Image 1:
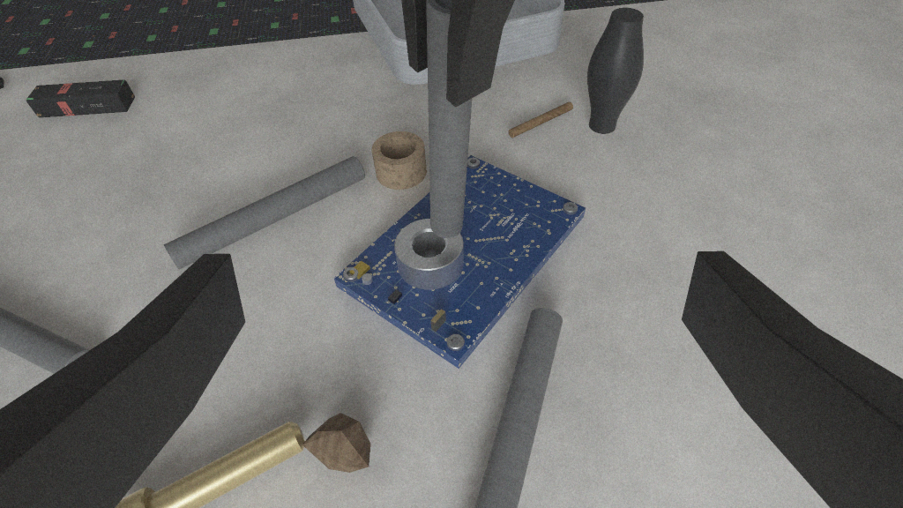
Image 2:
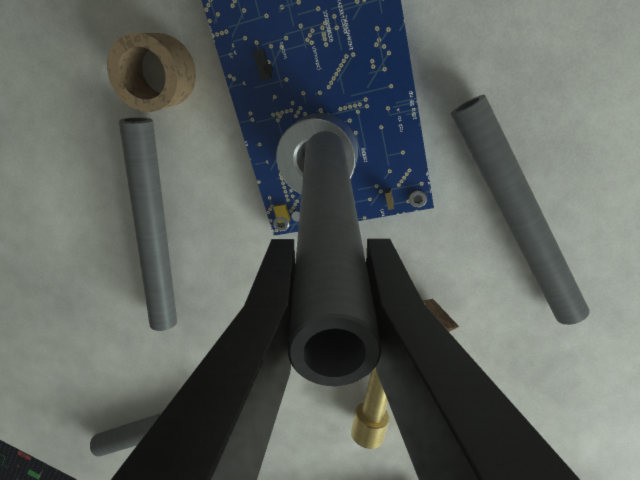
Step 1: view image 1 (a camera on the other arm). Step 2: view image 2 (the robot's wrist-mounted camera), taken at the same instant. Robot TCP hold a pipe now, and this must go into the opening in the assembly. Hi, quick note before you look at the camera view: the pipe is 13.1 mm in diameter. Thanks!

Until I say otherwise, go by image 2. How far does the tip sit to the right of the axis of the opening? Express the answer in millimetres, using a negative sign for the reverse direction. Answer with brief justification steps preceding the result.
Tip at [325, 150], opening at [315, 159]
Gap along the axis ≈ 11.3 mm
Pushed straight in, it lands at [329, 143]
Its miss has a component of 14.5 px right
Scale that way ≈ 2.74 px/mm
Offset = 14.5 / 2.74 = 5.3 mm
Answer: 5.3
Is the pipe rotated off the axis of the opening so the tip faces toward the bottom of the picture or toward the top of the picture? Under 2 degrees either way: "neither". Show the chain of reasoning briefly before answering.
Tip at [325, 150]
50 mm back along its center line: [327, 211]
If it were straight, that would be at [294, 198]
The difference has a component of 11.5 px toward the bottom of the picture
At about 4.01 px/mm, that's 11.5 / 4.01 = 2.9 mm
Its tail end leans asin(2.9 / 50) = 3° that way, so its tip points toward the top of the picture
Answer: Up
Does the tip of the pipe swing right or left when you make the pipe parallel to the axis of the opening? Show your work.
Tip at [325, 150]
50 mm back along its center line: [327, 211]
If it were straight, that would be at [294, 198]
The difference has a component of 33.1 px right
At about 4.19 px/mm, that's 33.1 / 4.19 = 7.9 mm
Its tail end leans asin(7.9 / 50) = 9° that way, so its tip points left
Answer: Right
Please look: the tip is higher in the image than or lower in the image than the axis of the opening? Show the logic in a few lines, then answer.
Tip at [325, 150], opening at [315, 159]
Gap along the axis ≈ 11.3 mm
Pushed straight in, it lands at [329, 143]
Its miss has a component of 16.7 px toward the top of the picture
Scale that way ≈ 2.75 px/mm
Offset = 16.7 / 2.75 = 6.1 mm
Answer: Higher
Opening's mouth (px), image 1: [428, 242]
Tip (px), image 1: [446, 224]
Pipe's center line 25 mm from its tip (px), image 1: [447, 186]
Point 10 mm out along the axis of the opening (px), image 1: [427, 226]
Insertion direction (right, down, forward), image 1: [0.03, 0.64, 0.76]
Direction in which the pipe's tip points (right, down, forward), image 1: [-0.02, 0.51, 0.86]
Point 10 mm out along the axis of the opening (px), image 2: [310, 166]
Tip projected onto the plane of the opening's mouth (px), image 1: [447, 243]
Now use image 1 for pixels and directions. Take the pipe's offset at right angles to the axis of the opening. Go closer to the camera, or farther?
Farther.
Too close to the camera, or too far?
Too close.
